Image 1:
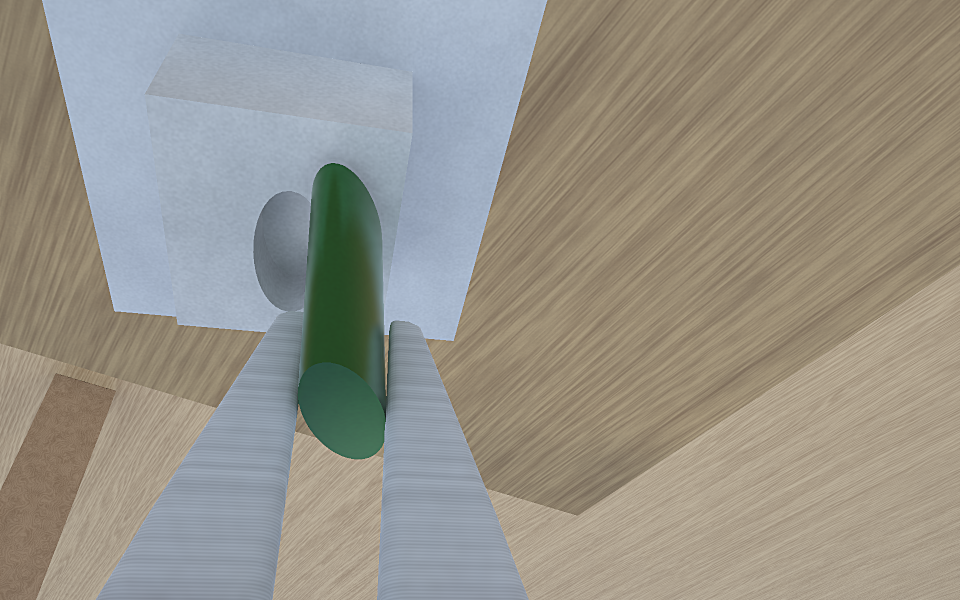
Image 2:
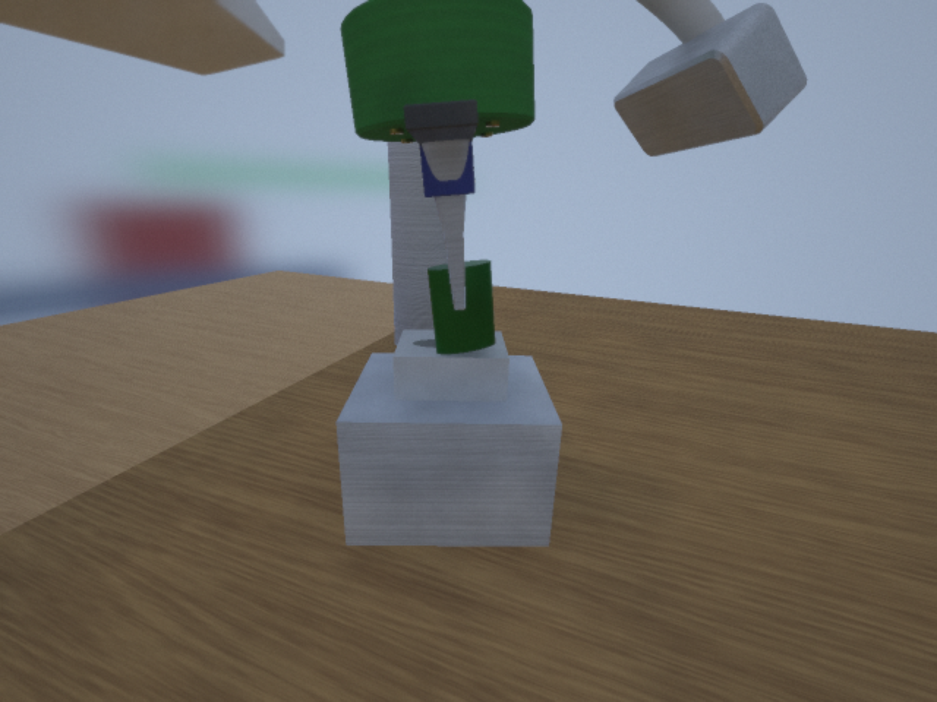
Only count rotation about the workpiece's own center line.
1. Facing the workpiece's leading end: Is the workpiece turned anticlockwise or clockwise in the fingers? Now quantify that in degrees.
14.8° clockwise
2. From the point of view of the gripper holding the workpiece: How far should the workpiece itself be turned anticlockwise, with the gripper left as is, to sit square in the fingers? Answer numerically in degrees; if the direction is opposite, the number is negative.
-14.8
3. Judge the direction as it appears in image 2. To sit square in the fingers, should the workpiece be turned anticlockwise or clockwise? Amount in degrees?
14.8° clockwise
